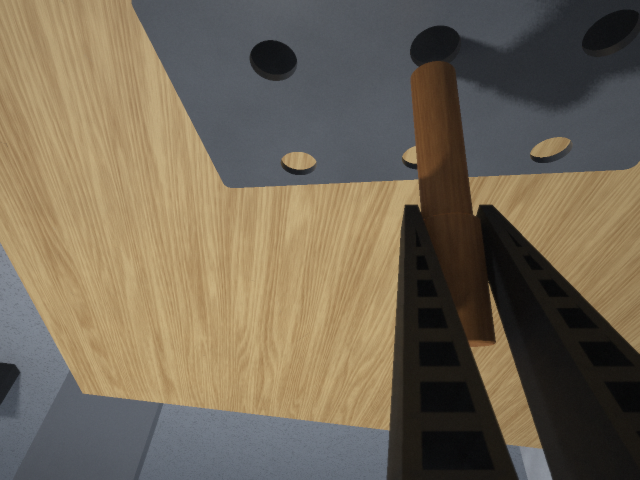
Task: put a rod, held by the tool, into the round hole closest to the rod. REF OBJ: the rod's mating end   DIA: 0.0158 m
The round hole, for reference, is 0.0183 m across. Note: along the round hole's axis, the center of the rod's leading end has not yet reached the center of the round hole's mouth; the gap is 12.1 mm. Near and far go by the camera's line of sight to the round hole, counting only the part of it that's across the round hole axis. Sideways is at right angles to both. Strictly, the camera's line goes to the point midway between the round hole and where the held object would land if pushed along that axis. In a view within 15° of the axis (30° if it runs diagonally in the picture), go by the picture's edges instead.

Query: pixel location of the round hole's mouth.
[435, 48]
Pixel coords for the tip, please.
[432, 76]
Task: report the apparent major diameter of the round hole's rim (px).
53 px
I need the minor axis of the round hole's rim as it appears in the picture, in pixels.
41 px
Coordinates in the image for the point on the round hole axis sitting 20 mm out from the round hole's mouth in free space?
[441, 85]
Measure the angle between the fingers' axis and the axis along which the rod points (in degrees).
30 degrees
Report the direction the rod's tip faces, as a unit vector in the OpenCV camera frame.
[0.00, -0.95, 0.32]
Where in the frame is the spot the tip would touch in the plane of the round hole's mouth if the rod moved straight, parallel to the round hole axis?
[429, 54]
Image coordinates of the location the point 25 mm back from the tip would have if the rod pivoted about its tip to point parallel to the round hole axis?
[440, 128]
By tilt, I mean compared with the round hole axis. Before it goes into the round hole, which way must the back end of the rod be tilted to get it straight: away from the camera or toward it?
The back end must be tilted 11° toward the camera.
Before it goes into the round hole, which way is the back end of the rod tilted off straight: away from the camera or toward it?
The back end is tilted 11° away from the camera.
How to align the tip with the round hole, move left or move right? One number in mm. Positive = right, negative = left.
2.4
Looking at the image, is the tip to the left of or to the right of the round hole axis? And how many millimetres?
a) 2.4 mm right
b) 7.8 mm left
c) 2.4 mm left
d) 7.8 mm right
c
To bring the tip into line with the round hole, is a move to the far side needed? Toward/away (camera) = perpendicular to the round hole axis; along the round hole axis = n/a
No
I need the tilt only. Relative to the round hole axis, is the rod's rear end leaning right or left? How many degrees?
Left, 2 degrees
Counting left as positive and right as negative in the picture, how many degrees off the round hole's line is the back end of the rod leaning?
2°
